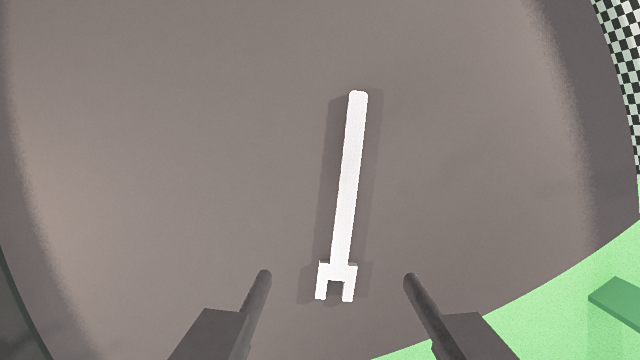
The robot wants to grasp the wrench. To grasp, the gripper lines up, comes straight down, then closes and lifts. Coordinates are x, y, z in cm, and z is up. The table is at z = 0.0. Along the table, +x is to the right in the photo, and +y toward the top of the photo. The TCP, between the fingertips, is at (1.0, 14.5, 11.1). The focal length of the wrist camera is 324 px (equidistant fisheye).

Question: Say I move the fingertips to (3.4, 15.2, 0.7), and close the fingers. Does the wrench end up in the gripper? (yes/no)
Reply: no
